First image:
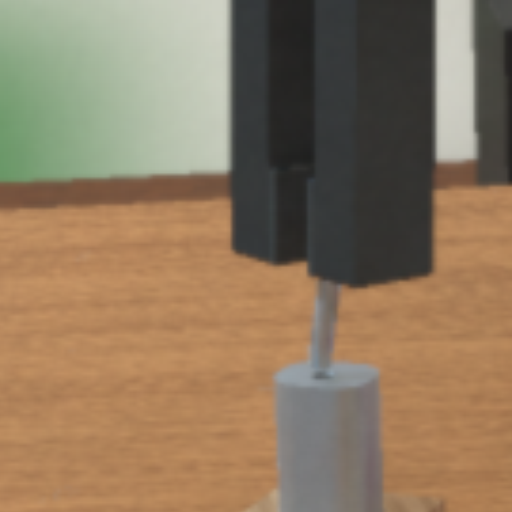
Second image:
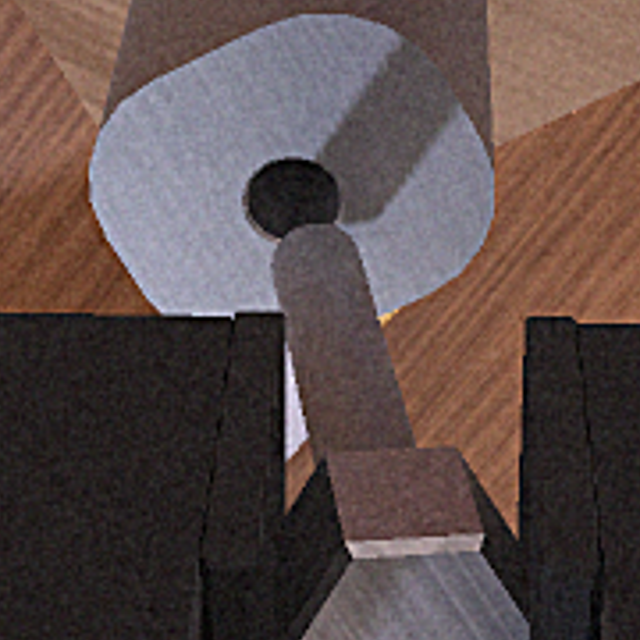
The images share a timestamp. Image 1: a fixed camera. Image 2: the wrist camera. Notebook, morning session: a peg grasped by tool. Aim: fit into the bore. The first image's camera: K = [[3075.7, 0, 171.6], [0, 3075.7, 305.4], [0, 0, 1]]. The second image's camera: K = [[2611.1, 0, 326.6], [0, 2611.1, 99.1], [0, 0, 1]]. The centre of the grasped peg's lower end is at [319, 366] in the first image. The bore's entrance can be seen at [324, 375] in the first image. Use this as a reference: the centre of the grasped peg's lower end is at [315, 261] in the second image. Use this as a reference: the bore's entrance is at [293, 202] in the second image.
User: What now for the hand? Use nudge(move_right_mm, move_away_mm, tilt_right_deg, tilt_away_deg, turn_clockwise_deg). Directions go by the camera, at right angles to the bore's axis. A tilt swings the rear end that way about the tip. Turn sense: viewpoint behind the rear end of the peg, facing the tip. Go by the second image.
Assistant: nudge(-1.5, -2.1, -8, 5, 0)
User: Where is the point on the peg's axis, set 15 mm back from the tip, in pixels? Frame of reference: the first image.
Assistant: [327, 300]
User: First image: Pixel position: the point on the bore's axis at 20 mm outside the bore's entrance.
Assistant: [320, 286]
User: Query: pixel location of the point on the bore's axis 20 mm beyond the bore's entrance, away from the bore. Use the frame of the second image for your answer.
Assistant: [274, 395]
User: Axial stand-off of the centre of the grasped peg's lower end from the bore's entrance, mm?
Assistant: 2.8 mm
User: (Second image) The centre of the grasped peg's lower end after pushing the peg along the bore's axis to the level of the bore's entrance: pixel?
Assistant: [317, 236]
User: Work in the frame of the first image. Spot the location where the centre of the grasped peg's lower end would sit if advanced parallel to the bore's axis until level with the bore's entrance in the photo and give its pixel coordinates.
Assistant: [319, 378]
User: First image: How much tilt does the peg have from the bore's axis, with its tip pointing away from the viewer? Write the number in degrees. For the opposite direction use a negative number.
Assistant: +5
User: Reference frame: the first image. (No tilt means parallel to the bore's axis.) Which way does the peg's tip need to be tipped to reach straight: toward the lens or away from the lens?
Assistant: Toward the lens, by 5°.
